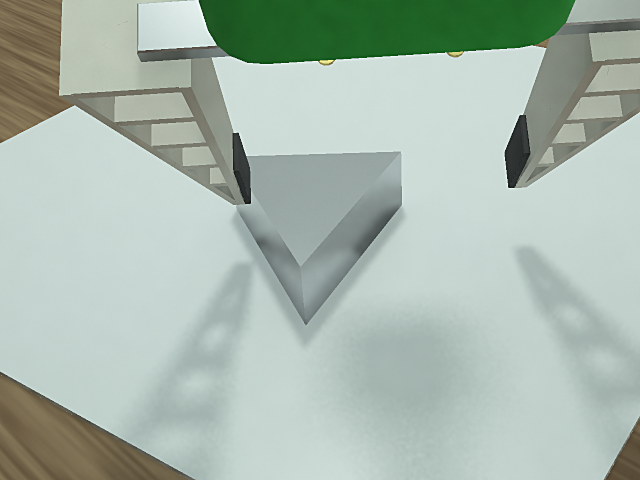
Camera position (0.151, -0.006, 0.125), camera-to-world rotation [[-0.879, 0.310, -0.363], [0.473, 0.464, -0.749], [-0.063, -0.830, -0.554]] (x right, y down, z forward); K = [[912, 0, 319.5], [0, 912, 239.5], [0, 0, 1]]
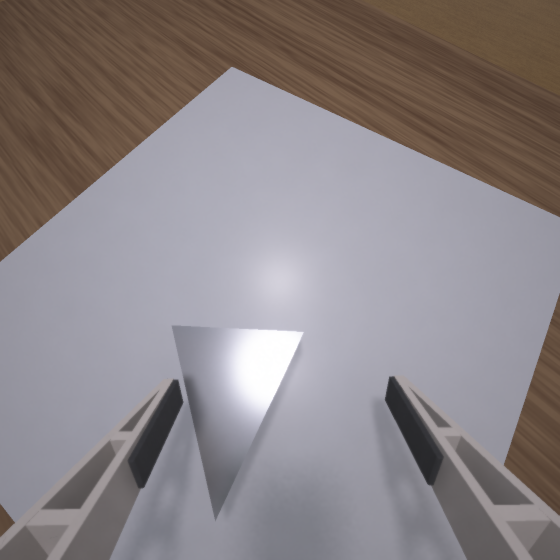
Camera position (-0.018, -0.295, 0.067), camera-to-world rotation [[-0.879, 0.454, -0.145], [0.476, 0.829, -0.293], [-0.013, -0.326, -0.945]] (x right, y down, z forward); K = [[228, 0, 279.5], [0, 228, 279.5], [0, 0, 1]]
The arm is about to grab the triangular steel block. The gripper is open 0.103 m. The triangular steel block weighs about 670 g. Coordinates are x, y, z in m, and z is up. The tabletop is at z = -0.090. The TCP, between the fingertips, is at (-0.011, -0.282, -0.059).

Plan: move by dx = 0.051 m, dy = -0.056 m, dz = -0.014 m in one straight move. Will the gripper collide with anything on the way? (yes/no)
yes

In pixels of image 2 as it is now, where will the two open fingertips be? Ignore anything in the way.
(77, 342) and (249, 339)

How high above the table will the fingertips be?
0.017 m

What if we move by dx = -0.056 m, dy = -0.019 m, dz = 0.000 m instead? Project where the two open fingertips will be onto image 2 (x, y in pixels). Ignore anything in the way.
(263, 304) and (446, 301)

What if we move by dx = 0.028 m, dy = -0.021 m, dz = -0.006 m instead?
(123, 379) and (315, 376)

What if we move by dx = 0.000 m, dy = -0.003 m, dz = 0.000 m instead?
(179, 385) and (383, 382)

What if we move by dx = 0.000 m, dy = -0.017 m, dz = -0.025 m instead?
(188, 359) and (352, 356)

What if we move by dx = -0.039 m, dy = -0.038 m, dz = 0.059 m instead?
(178, 241) and (490, 236)

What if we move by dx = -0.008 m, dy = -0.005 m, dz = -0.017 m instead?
(202, 371) and (378, 368)

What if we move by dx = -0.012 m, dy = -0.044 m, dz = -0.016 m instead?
(185, 309) and (348, 306)
